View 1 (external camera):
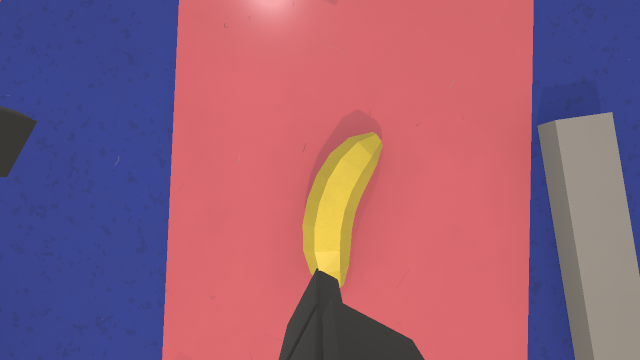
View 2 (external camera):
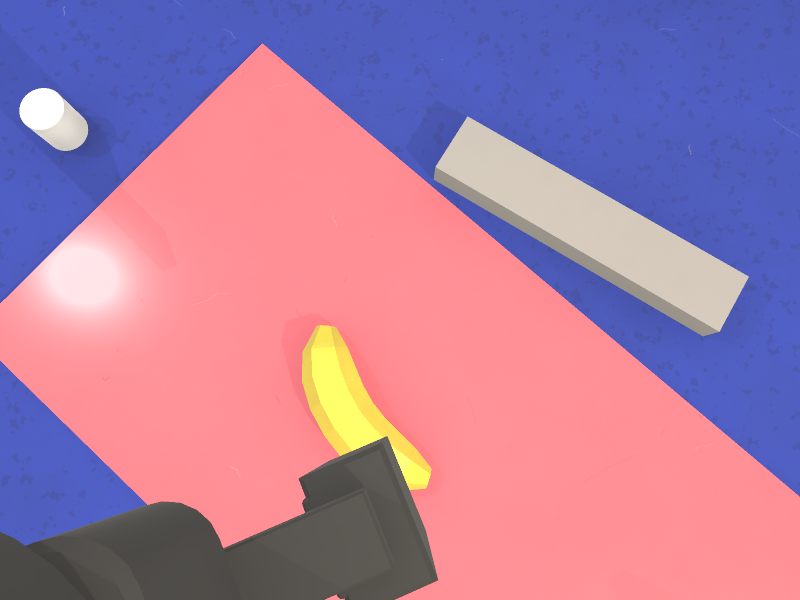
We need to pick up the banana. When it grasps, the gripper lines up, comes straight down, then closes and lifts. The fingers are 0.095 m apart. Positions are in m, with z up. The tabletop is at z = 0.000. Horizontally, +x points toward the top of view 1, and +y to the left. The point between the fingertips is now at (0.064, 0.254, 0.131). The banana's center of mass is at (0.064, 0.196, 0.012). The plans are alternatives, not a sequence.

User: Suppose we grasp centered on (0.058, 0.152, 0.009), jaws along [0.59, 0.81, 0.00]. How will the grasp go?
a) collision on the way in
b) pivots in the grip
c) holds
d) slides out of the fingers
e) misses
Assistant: a

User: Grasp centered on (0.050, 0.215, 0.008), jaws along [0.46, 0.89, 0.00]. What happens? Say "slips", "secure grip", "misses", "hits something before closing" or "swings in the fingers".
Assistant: secure grip

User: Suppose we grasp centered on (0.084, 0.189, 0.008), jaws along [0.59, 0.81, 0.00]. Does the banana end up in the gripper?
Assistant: Yes.

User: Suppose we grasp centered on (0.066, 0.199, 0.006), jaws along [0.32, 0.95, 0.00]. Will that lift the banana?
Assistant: Yes

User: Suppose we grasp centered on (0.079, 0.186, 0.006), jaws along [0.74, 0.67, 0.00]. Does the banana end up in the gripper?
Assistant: Yes

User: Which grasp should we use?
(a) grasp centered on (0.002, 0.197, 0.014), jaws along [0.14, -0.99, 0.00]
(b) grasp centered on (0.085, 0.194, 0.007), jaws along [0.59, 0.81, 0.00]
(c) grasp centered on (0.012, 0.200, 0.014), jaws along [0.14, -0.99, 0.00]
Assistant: (b)

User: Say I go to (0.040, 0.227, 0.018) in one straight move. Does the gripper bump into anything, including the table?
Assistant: No

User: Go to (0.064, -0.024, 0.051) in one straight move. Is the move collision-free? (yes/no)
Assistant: yes

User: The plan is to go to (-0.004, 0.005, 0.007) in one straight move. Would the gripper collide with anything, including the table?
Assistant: Yes
